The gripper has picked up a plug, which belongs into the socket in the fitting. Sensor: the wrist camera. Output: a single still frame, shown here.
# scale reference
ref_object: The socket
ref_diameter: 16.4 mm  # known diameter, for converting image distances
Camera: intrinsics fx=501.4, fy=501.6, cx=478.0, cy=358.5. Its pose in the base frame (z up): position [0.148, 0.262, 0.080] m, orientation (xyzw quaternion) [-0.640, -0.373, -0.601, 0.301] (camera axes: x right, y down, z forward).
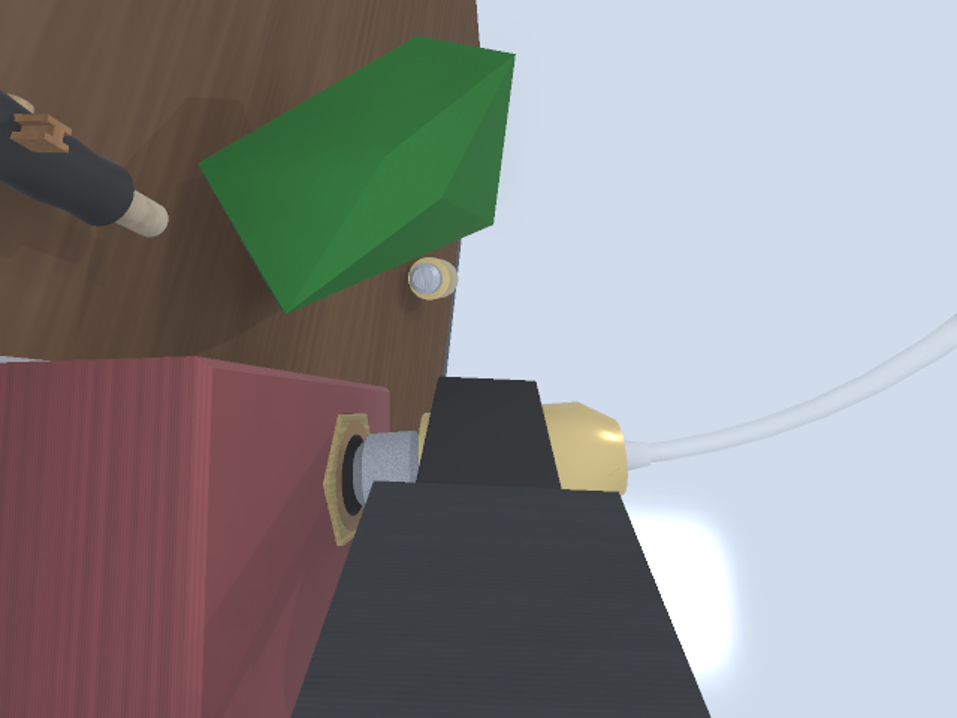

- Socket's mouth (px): [355, 474]
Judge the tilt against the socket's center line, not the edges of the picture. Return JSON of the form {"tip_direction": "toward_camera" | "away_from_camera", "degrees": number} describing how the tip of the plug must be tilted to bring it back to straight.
{"tip_direction": "away_from_camera", "degrees": 2}
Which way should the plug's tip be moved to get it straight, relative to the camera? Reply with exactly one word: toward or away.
away
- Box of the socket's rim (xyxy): [341, 434, 367, 516]
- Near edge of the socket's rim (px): [341, 474]
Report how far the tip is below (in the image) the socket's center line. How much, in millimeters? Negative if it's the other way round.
0
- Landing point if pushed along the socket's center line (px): [355, 474]
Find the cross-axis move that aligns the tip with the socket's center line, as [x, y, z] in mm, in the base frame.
[0.1, 0.1, 0.0]
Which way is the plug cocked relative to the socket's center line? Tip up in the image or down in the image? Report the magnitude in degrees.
Down, 3°
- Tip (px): [361, 474]
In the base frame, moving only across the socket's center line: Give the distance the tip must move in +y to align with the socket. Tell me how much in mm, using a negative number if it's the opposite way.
0
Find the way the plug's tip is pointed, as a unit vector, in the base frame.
[0.09, -0.12, -0.99]
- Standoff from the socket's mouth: 1 mm
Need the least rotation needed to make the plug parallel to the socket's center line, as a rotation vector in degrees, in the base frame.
[4, 1, 0]
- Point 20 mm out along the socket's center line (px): [451, 473]
